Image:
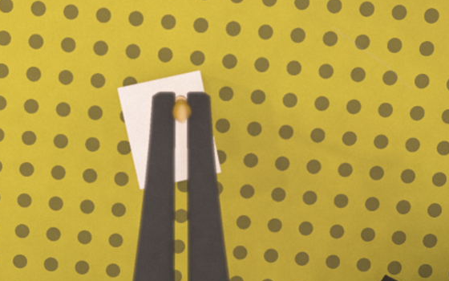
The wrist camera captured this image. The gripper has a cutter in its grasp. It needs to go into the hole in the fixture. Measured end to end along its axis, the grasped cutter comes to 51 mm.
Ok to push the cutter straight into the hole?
Yes. It's lined up and straight, so guide it straight in.

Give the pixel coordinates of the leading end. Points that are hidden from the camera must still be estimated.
[180, 101]

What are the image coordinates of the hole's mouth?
[180, 101]

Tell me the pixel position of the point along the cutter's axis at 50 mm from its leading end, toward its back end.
[182, 113]

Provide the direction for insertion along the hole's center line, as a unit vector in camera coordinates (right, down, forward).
[0.00, -0.09, 1.00]

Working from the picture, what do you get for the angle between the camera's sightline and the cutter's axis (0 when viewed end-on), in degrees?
2.5°

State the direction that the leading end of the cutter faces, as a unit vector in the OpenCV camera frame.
[-0.01, -0.10, 1.00]

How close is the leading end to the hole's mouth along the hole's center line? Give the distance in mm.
Can't tell exactly from nearly end-on: probably 0 to 12 mm. A look from the side would settle it.
